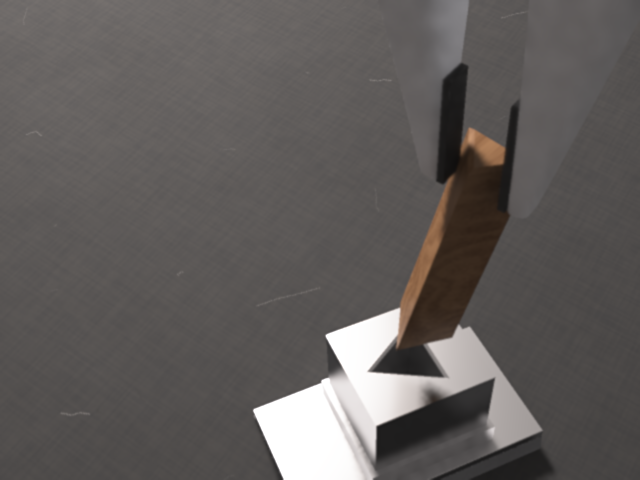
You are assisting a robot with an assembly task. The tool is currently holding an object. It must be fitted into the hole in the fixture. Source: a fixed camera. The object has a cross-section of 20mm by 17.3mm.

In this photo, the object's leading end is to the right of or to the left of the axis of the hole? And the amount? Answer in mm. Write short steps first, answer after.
Tip at (415, 332), hole at (408, 355)
Gap along the axis ≈ 18.1 mm
Pushed straight in, it lands at (413, 365)
Its miss has a component of 5.2 px right
Scale that way ≈ 3.06 px/mm
Offset = 5.2 / 3.06 = 1.7 mm
=> Right, 1.7 mm
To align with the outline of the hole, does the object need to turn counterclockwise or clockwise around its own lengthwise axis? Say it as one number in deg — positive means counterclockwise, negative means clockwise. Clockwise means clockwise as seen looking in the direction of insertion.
-29
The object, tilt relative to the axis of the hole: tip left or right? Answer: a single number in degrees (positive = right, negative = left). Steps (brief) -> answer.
Tip at (415, 332)
50 mm back along its center line: (463, 218)
If it were straight, that would be at (422, 219)
The difference has a component of 41.2 px right
At about 3.71 px/mm, that's 41.2 / 3.71 = 11.1 mm
Its rear end leans asin(11.1 / 50) = 13° that way, so its tip points left
=> -13
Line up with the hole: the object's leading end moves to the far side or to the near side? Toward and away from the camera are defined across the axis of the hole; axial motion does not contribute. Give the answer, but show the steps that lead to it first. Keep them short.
Tip at (415, 332), hole at (408, 355)
Gap along the axis ≈ 18.1 mm
Pushed straight in, it lands at (413, 365)
Its miss has a component of 9.4 px to the near side
Scale that way ≈ 2.5 px/mm
Offset = 9.4 / 2.5 = 3.8 mm
=> Far side
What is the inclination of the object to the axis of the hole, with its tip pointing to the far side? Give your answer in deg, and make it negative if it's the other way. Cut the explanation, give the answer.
-3
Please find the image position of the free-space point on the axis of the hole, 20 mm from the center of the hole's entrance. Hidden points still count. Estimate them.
(410, 318)
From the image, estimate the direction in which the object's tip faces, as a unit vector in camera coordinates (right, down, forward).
[-0.19, 0.69, 0.70]
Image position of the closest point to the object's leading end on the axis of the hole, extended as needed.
(410, 322)
